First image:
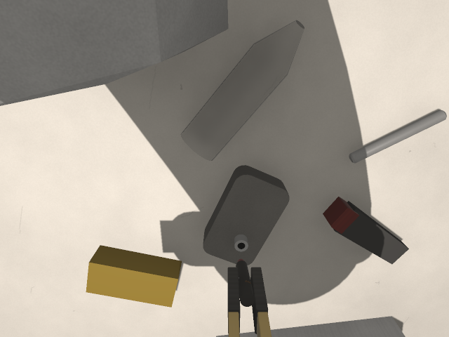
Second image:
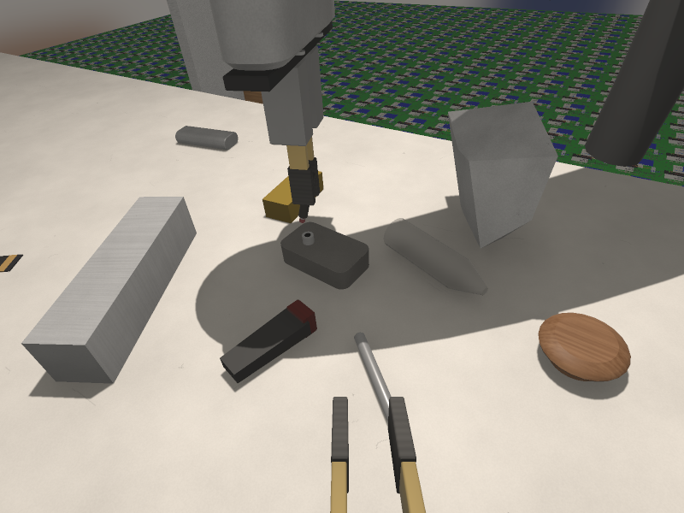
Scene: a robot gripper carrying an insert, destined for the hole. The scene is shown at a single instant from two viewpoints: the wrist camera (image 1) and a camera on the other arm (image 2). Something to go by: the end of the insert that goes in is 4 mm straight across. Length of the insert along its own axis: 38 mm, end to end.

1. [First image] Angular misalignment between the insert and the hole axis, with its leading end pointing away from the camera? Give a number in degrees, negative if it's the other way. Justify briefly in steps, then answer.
If it were straight, the insert would be seen about 39° from end-on
It's seen about 24° from end-on
Its back end leans 39 - 24 = 15° toward the camera, so its leading end points away from the camera
Answer: 15
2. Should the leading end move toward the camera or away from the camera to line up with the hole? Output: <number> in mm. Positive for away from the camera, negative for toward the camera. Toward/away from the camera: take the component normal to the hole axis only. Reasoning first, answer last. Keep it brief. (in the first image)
The first image: leading end at [240, 262], hole at [241, 245]
The second image: leading end at [302, 221], hole at [307, 235]
Let g be the gap along the axis, d the offset away from the first image's camera, and s the offset to the right in the first image
s ≈ -1.1 mm
In the first image it looks 8.5 mm out along the axis: 0.59 g + 0.81 d = 8.5
In the second image it looks -2.4 mm across the axis (right is positive): -0.97 d - 0.26 s = -2.4
Solving: g = 10.6 mm, d = 2.8 mm
Answer: -2.8
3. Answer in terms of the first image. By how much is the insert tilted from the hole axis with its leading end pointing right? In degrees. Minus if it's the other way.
-2
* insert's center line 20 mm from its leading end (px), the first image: [243, 279]
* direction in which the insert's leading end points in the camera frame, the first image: [-0.02, -0.10, 0.99]
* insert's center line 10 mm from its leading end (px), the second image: [304, 209]
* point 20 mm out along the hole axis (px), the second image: [304, 210]
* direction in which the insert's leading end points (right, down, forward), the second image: [-0.20, 0.70, 0.69]
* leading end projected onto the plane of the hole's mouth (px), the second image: [303, 233]
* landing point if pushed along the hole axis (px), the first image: [239, 250]
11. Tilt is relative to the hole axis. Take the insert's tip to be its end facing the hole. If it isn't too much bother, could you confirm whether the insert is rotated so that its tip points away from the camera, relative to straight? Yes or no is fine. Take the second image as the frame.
Yes
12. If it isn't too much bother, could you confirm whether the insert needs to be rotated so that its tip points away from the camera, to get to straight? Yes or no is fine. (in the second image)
No
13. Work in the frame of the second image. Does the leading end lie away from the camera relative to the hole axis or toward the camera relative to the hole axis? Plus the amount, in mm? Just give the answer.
away, 1.8 mm
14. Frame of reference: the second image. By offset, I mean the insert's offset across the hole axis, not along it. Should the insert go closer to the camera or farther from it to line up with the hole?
Closer
